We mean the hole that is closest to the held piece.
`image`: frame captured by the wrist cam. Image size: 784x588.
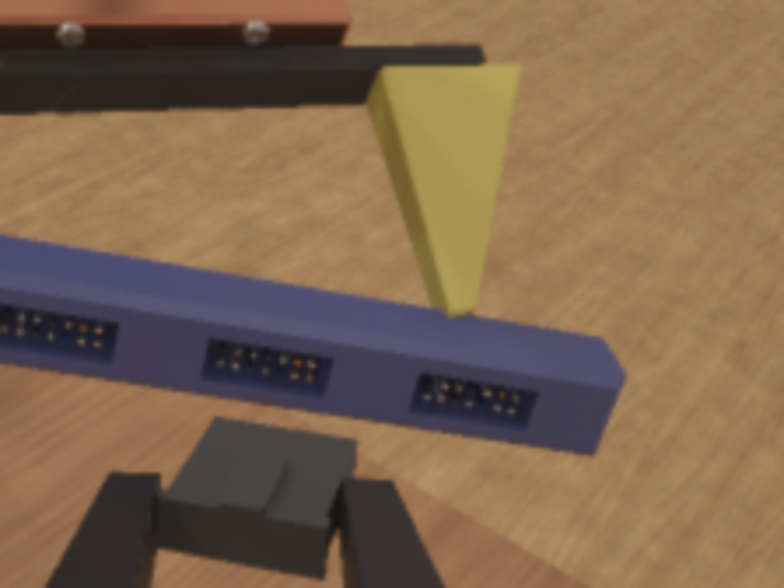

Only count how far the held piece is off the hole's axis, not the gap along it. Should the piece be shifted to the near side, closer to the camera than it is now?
No

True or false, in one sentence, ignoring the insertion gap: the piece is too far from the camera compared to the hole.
False, it is not too far from the camera.

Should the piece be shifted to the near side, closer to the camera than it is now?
No

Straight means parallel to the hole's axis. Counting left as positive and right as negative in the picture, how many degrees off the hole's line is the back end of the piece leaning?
18°

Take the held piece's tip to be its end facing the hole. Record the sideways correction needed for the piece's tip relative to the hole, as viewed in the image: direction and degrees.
Left, 18°

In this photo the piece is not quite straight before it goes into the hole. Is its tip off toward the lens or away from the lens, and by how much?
Away from the lens, 3°

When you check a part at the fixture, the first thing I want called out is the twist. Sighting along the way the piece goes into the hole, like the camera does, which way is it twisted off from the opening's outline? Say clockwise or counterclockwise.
counterclockwise

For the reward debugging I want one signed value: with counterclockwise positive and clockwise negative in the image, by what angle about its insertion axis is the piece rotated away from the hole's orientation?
10°

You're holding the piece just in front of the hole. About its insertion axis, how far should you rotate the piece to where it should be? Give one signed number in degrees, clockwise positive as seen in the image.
+10°

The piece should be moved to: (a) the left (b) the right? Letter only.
a
